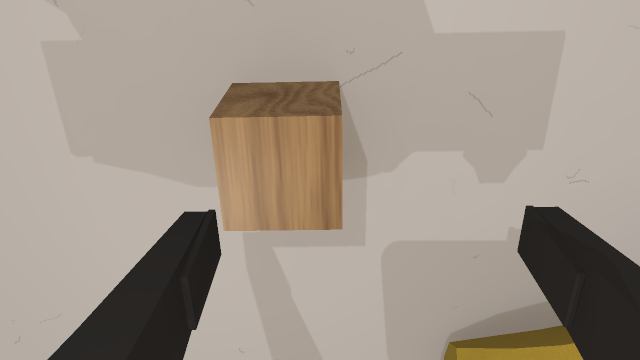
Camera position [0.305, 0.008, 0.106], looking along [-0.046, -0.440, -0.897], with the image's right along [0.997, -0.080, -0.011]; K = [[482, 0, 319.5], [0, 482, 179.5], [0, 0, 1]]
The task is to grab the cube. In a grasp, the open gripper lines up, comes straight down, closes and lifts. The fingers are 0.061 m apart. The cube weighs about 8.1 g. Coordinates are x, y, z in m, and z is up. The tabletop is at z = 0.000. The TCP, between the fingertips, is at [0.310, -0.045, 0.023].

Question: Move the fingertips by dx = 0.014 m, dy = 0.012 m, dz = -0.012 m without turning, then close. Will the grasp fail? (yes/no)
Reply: yes

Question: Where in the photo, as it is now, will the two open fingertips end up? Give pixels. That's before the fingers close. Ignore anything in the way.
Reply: [283, 150] and [571, 146]

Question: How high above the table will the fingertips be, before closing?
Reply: 0.011 m
